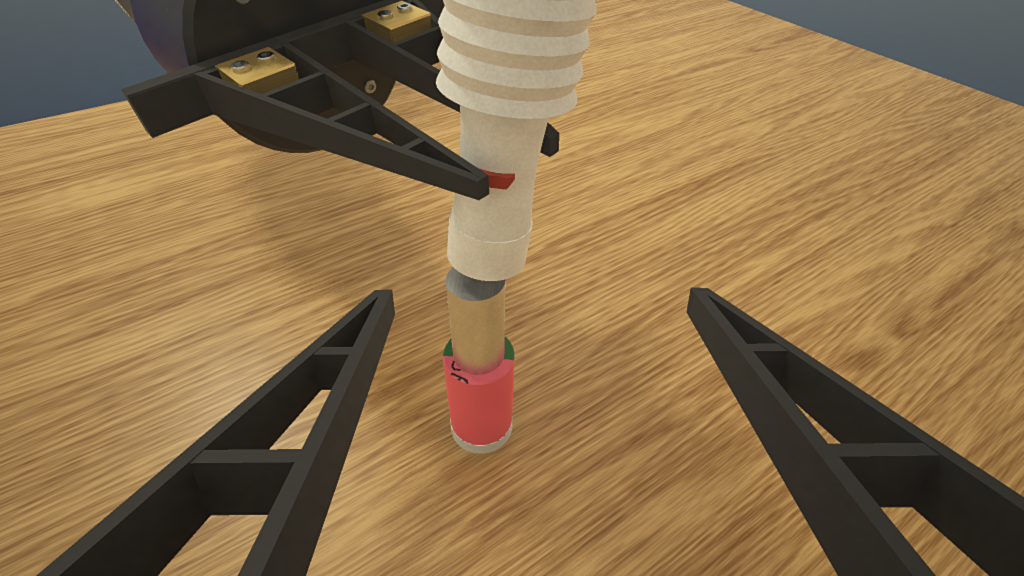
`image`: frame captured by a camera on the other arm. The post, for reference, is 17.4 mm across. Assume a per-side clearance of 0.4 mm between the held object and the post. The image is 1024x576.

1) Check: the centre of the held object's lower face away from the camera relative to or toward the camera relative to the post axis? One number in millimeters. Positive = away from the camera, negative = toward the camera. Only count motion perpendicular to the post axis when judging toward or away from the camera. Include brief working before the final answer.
Leading end at [486, 256], post at [475, 279]
Gap along the axis ≈ 4.4 mm
Pushed straight on, it lands at [486, 267]
Its miss has a component of 11.7 px away from the camera
Scale that way ≈ 2.36 px/mm
Offset = 11.7 / 2.36 = 5.0 mm
=> 5.0
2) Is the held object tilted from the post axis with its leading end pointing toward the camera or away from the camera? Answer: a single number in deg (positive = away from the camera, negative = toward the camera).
-5
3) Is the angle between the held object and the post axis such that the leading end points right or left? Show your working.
Leading end at [486, 256]
50 mm back along its center line: [508, 84]
If it were straight, that would be at [483, 90]
The difference has a component of 25.5 px right
At about 4.4 px/mm, that's 25.5 / 4.4 = 5.8 mm
Its top leans asin(5.8 / 50) = 7° that way, so its leading end points left
=> left
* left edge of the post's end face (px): [445, 280]
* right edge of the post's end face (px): [505, 278]
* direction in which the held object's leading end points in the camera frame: [-0.13, 0.75, 0.64]
